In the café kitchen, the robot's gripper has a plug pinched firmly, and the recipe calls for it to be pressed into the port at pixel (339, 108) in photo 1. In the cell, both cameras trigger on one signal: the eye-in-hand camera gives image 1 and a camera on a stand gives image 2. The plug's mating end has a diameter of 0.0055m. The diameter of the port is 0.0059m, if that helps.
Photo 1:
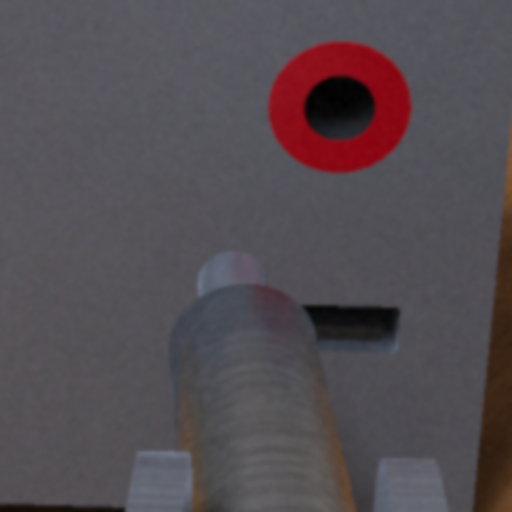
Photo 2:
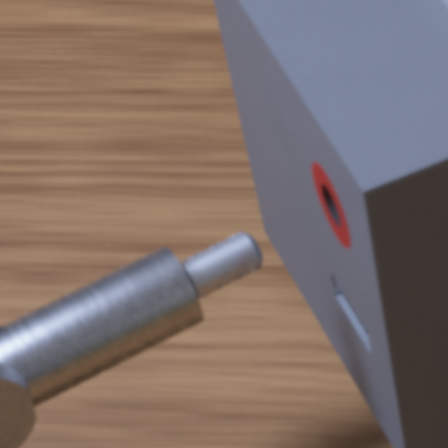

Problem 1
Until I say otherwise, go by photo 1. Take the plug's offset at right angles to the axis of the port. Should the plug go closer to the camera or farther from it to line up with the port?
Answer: Closer
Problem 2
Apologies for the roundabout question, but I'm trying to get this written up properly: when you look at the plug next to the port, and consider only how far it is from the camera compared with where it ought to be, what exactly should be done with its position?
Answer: Move it closer to the camera
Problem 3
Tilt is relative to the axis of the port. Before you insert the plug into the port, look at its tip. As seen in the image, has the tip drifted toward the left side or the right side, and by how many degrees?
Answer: The left side, 6 degrees
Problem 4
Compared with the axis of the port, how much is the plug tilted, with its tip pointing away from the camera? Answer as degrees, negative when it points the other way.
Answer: -1
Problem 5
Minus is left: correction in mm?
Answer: 8.9 mm
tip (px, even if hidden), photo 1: [231, 276]
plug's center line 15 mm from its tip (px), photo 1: [247, 377]
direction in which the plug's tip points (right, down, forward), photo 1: [-0.07, -0.47, 0.88]
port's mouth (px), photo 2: [331, 205]
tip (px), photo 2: [256, 247]
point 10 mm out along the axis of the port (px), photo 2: [259, 234]
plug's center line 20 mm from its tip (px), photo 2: [122, 314]
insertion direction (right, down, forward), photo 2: [0.89, -0.39, 0.23]
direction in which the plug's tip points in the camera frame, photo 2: [0.84, -0.46, 0.28]
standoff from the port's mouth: 8.9 mm
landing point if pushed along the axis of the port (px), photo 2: [316, 223]
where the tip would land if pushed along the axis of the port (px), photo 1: [233, 225]
